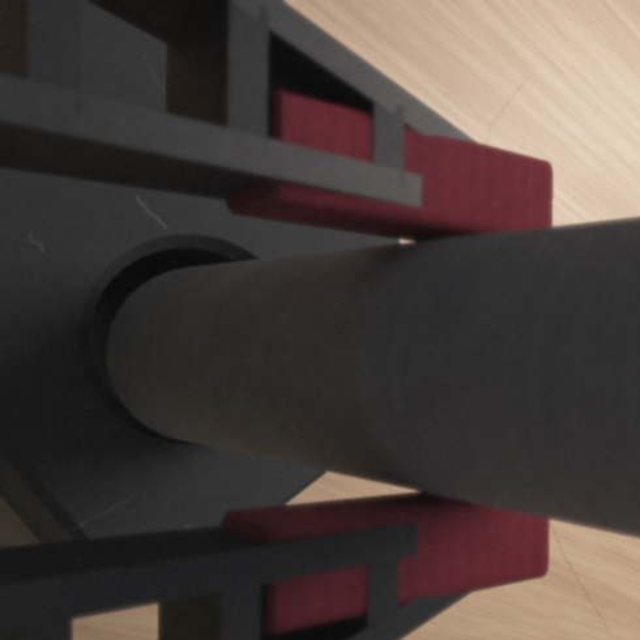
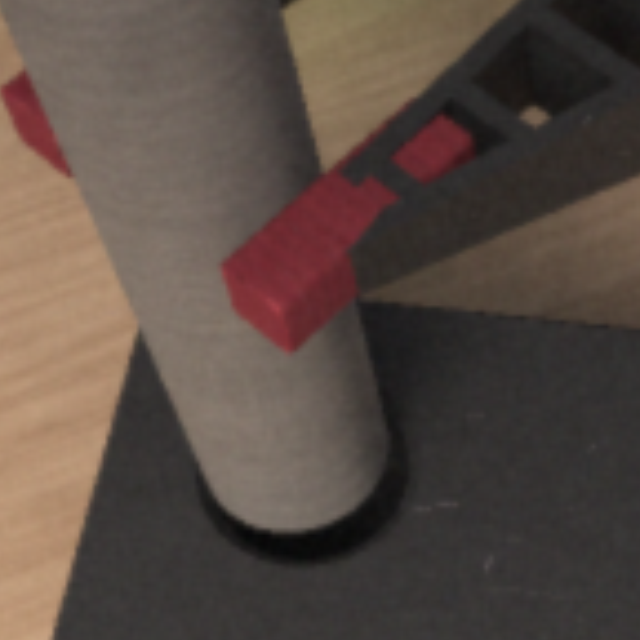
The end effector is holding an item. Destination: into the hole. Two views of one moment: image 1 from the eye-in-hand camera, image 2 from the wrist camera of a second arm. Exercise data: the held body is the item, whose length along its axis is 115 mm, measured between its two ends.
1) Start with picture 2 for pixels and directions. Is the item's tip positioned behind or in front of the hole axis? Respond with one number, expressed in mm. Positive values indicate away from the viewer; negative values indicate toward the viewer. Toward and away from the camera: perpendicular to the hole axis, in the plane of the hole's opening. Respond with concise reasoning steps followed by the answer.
Picture 2: tip at [296, 448], hole at [309, 464]
Picture 1: tip at [205, 354], hole at [200, 339]
Let g be the gap along the axis, d the offset away from picture 2's camera, and s the offset to the right in picture 2
s ≈ -1.3 mm
In picture 2 it looks 2.8 mm out along the axis: 0.48 g + 0.88 d = 2.8
In picture 1 it looks 0.5 mm out along the axis: 0.36 g - 0.56 d - 0.75 s = 0.5
Solving: g = 2.0 mm, d = 2.1 mm
Answer: 2.1
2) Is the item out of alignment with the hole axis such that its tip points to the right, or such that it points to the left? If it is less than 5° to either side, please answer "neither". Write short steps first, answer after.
Tip at [296, 448]
50 mm back along its center line: [231, 258]
If it were straight, that would be at [240, 266]
The difference has a component of 7.4 px to the left
At about 7.84 px/mm, that's 7.4 / 7.84 = 0.9 mm
Its tail end leans asin(0.9 / 50) = 1° that way, so its tip points to the right
Answer: neither
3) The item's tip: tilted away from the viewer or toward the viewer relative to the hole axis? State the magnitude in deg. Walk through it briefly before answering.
If it were straight, the item would be seen about 29° from end-on
It's seen about 31° from end-on
Its tail end leans 31 - 29 = 2° away from the viewer, so its tip points toward the viewer
Answer: toward, 2°
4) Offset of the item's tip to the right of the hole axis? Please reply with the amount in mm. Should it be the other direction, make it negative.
-1.3
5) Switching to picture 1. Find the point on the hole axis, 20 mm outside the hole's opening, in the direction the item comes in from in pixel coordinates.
[255, 336]
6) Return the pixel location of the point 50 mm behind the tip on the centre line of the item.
[369, 362]
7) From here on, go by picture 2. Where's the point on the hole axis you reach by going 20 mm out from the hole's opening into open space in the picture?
[290, 399]
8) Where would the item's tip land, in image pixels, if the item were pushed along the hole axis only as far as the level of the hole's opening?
[297, 454]
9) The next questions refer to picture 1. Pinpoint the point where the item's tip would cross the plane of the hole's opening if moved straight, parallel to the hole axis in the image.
[200, 354]
